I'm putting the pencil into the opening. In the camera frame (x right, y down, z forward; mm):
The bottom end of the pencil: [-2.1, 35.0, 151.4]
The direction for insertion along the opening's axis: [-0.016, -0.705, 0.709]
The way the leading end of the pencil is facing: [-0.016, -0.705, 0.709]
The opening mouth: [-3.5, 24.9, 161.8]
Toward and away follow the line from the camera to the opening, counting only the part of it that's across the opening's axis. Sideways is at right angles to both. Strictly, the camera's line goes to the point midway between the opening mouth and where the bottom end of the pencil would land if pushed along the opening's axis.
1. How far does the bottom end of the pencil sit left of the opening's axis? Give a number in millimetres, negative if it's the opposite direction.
-1.2
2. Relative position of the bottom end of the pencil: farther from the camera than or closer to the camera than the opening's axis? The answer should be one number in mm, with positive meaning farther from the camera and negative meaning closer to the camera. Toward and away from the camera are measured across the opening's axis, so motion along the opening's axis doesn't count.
-0.2
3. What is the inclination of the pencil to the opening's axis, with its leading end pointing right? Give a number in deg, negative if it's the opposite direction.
0
